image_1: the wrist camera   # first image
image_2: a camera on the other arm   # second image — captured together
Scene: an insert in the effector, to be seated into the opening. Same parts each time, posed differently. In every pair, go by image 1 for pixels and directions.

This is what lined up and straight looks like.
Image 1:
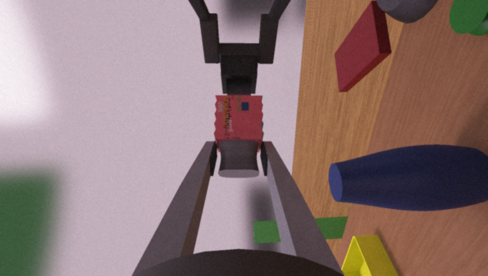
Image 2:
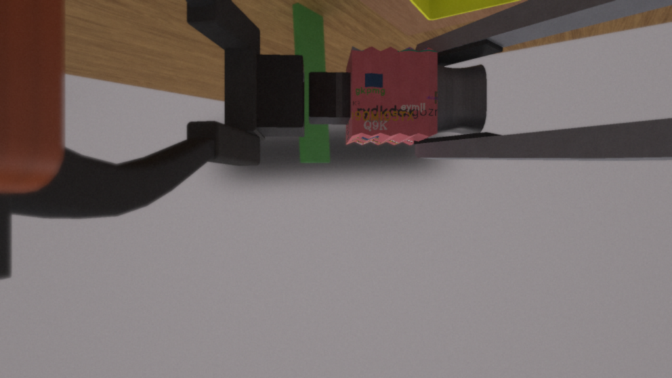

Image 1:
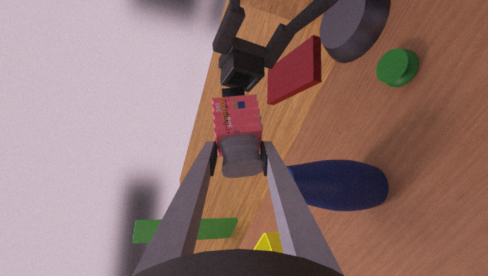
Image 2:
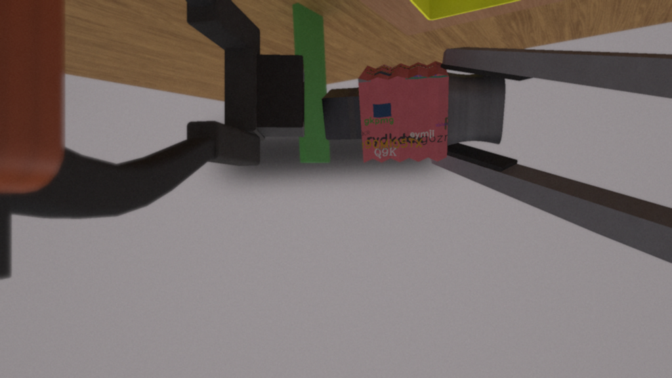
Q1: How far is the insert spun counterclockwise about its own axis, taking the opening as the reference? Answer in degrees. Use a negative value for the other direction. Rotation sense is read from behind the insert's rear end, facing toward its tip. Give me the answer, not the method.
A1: 25
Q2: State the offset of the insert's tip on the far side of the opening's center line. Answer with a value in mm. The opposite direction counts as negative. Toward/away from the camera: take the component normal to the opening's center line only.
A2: 5
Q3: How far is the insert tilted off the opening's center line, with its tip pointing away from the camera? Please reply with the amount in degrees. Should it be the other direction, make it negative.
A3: 13
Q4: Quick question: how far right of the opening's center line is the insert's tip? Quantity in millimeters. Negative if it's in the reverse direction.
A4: -7
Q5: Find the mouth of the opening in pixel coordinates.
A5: [241, 80]

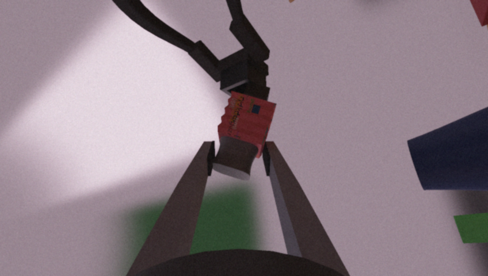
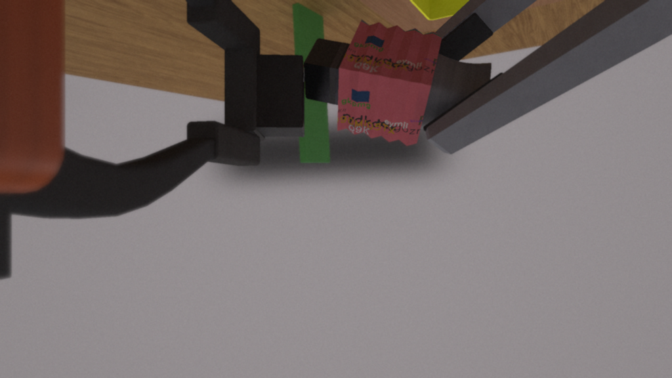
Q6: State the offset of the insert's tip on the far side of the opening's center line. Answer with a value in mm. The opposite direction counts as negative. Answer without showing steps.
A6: -5
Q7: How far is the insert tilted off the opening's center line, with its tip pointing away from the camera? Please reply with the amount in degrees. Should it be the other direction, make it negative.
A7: 2
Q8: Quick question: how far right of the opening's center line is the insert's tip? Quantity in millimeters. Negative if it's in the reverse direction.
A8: 11
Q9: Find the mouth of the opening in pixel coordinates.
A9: [243, 91]
